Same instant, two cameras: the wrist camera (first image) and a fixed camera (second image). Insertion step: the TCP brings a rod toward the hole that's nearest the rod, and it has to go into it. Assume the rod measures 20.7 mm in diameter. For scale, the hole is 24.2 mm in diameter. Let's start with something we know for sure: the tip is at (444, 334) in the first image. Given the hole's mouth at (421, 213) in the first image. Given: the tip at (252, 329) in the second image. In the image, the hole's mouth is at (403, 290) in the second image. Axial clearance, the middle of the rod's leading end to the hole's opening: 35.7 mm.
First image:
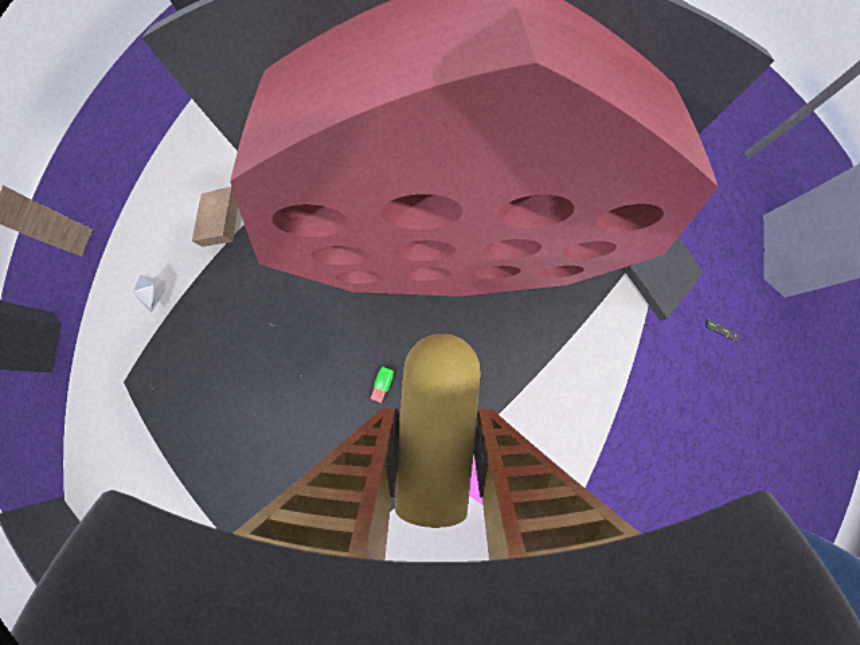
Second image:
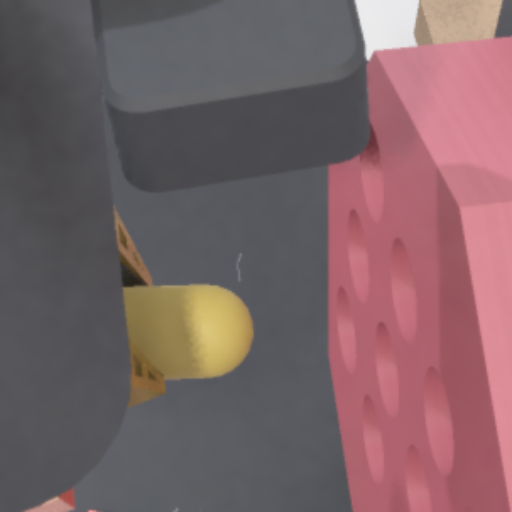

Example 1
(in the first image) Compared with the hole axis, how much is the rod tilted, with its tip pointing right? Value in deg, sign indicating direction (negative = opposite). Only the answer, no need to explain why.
7
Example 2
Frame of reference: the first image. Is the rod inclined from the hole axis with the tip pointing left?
No
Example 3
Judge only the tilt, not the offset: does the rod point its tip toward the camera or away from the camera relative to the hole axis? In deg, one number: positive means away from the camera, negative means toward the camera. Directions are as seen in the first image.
-1
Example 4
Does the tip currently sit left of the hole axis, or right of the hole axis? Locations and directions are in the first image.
Right
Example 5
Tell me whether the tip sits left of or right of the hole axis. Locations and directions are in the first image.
Right
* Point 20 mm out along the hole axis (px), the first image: (423, 278)
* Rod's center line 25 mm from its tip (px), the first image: (437, 425)
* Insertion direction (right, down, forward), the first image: [-0.04, -0.99, 0.13]
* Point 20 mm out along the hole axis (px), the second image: (317, 301)
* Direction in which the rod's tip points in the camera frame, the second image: [1.00, -0.04, 0.09]
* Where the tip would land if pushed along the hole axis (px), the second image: (408, 310)
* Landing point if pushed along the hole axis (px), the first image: (439, 213)
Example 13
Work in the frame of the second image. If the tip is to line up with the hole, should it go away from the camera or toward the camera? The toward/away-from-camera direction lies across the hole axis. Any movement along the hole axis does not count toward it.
Away
